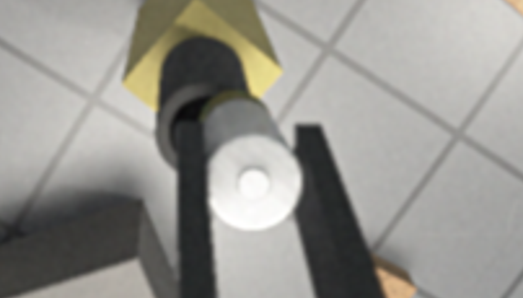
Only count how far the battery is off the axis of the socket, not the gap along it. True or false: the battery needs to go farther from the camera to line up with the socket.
True
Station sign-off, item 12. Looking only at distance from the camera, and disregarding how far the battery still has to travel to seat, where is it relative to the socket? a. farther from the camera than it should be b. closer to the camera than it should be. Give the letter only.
b
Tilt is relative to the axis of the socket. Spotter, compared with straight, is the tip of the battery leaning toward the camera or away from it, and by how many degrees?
Away from the camera, 8.0°
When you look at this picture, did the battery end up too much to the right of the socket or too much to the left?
right
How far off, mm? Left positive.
-5.9 mm
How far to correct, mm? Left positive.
5.9 mm
